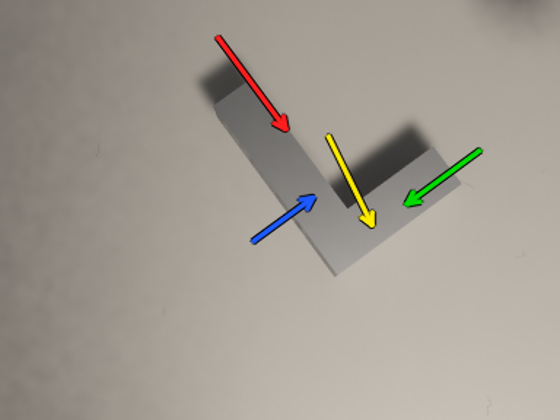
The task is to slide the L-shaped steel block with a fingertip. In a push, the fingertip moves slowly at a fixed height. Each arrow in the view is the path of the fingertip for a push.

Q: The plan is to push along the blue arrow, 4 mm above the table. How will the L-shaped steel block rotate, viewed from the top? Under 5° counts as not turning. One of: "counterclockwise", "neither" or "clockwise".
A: neither

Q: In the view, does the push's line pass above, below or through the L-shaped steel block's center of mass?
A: Through it

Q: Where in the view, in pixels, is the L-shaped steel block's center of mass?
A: (329, 186)
